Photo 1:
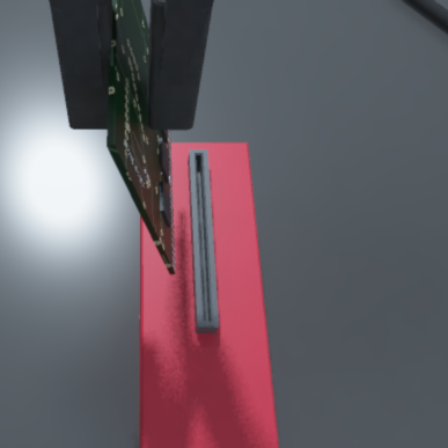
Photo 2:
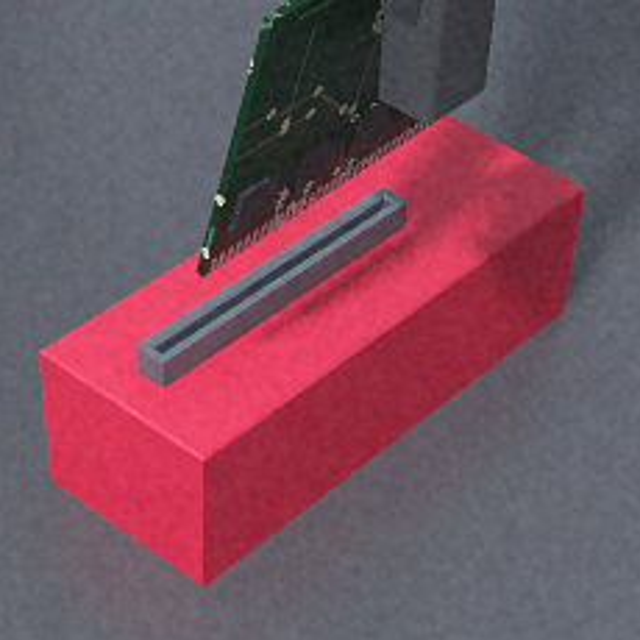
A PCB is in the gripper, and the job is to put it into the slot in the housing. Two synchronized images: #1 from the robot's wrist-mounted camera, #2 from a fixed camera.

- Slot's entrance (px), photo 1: [203, 231]
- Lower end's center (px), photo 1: [169, 179]
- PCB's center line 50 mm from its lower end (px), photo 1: [121, 45]
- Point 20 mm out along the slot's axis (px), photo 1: [211, 199]
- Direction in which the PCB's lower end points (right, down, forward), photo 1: [0.27, 0.42, 0.87]
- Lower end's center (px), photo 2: [325, 190]
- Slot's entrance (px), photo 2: [278, 269]
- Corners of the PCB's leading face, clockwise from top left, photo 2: [200, 269], [433, 114], [439, 119], [207, 275]
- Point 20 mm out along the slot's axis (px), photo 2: [281, 179]
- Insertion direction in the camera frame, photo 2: [-0.08, 0.64, 0.76]
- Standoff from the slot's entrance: 25.9 mm
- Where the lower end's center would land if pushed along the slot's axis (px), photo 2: [319, 309]
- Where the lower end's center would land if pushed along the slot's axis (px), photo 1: [164, 222]
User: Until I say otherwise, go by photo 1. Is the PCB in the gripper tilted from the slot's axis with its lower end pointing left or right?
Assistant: Right
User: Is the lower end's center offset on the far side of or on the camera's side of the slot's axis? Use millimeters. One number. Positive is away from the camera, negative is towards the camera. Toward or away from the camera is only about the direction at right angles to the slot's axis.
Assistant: +0.6
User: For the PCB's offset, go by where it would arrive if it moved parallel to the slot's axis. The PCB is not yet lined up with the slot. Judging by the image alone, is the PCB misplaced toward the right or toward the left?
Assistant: Toward the left
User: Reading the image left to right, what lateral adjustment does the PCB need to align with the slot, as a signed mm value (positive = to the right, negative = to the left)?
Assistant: +13.3 mm
